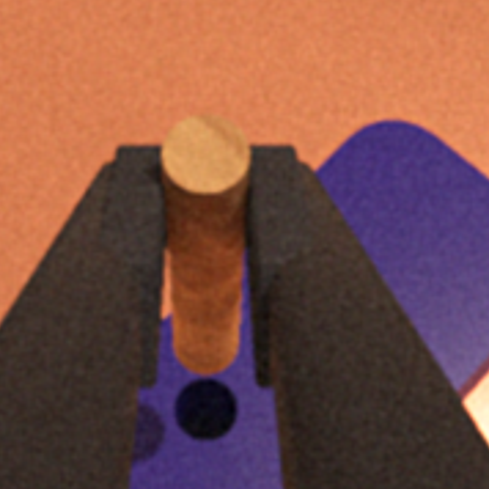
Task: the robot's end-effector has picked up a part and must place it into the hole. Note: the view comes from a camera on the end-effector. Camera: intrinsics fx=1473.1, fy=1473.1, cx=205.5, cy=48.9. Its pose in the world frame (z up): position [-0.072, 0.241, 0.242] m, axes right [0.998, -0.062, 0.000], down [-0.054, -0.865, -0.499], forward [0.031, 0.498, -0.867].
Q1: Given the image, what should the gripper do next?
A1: It's lined up and straight, so slide it straight in.

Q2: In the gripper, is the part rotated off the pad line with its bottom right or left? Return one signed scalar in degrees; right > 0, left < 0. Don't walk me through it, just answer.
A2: 0.0

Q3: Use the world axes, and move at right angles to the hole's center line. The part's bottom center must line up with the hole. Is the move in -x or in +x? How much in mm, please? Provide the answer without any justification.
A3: 0 mm

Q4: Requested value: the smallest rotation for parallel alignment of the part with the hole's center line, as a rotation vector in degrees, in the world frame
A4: [0, 0, 0]

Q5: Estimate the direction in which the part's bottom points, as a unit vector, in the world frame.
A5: [0.00, 0.00, -1.00]

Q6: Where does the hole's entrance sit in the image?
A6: (206,409)

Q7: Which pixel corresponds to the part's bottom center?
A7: (205,343)

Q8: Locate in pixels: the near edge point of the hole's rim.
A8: (206,441)

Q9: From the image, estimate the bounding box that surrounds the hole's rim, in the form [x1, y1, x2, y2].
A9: [173, 377, 238, 441]

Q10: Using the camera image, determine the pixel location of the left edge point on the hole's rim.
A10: (173,409)

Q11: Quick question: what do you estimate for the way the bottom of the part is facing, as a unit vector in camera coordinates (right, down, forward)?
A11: [0.00, 0.50, 0.87]

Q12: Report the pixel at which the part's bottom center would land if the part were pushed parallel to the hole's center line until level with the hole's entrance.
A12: (205,408)

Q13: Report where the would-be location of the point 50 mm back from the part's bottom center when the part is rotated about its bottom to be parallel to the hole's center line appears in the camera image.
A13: (205,185)
